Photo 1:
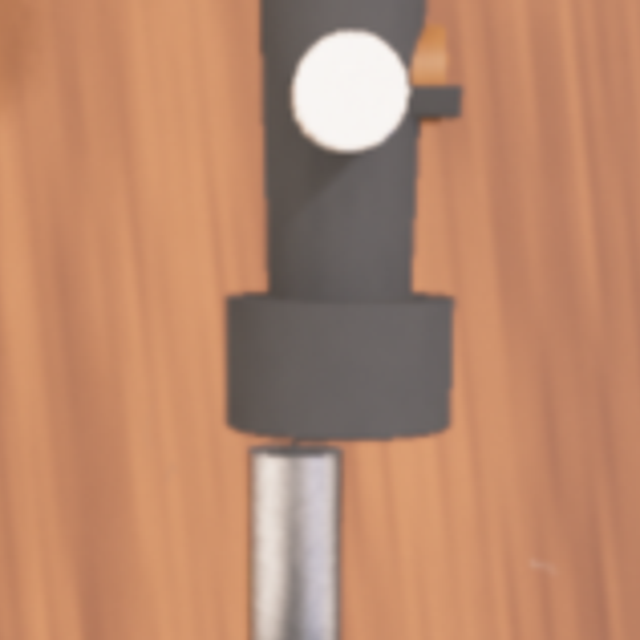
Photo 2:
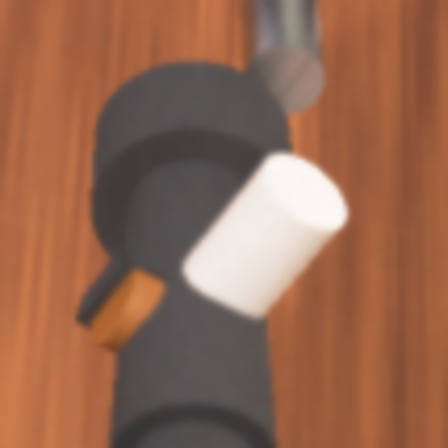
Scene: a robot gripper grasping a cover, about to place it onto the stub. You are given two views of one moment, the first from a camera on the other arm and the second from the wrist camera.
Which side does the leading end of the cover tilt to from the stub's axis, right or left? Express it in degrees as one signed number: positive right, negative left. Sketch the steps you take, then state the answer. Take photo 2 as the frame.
Leading end at (192, 141)
30 mm back along its center line: (193, 390)
If it were straight, that would be at (197, 386)
The difference has a component of 4.6 px left
At about 13.67 px/mm, that's 4.6 / 13.67 = 0.3 mm
Its tail end leans asin(0.3 / 30) = 1° that way, so its leading end points right
Answer: 1
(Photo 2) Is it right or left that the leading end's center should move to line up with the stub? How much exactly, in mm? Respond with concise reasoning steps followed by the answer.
Leading end at (192, 141), stub at (283, 80)
Gap along the axis ≈ 0.3 mm
Pushed straight on, it lands at (192, 139)
Its miss has a component of 93.6 px left
Scale that way ≈ 12.11 px/mm
Offset = 93.6 / 12.11 = 7.7 mm
Answer: right, 7.7 mm
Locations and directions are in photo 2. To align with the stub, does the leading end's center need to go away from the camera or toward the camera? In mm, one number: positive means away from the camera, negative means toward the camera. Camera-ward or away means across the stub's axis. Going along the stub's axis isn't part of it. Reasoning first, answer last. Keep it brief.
Photo 2: leading end at (192, 141), stub at (283, 80)
Photo 1: leading end at (338, 426), stub at (295, 450)
Let g be the gap along the axis, d the offset away from photo 2's camera, and s the offset to the right in photo 2
s ≈ -7.7 mm
In photo 2 it looks 4.3 mm out along the axis: 0.57 g + 0.82 d + 0.03 s = 4.3
In photo 1 it looks 1.7 mm out along the axis: 0.99 g + 0.13 d - 0.09 s = 1.7
Solving: g = 0.3 mm, d = 5.3 mm
Answer: -5.3
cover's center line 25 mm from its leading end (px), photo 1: (342, 68)
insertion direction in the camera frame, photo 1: [0.00, 0.96, 0.27]
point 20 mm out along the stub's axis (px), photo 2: (295, 235)
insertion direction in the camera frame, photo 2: [-0.01, -0.72, 0.70]
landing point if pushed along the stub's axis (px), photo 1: (338, 430)
